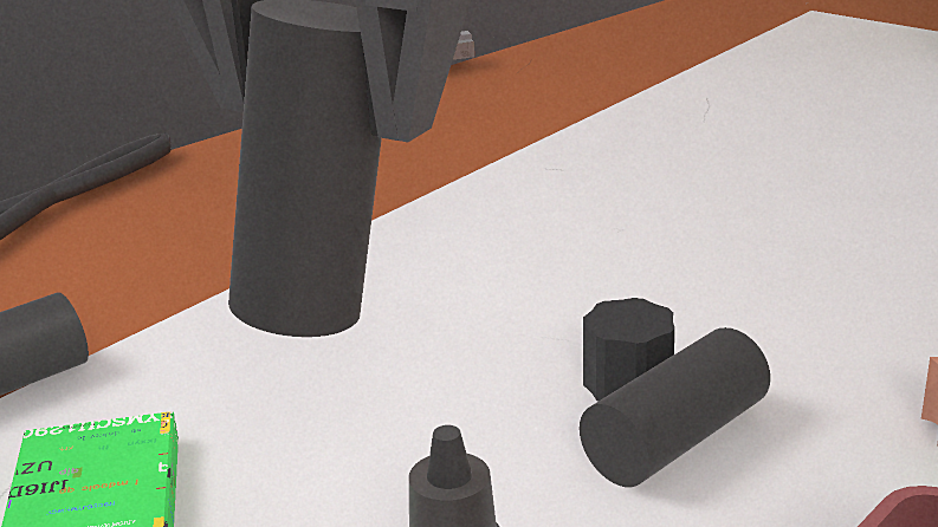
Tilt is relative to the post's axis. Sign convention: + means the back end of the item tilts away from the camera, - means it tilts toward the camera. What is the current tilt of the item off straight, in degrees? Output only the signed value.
+4

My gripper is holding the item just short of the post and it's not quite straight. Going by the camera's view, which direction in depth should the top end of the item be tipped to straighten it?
Toward the camera

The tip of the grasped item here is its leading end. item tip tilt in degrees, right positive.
-11

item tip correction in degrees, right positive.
11

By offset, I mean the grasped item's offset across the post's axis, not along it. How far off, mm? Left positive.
21.2 mm

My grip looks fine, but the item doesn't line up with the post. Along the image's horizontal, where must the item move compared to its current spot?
To the right of it.

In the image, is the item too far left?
Yes

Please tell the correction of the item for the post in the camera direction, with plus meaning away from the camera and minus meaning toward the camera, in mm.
+5.3 mm

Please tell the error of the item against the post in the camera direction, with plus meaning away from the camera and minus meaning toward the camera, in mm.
-5.3 mm
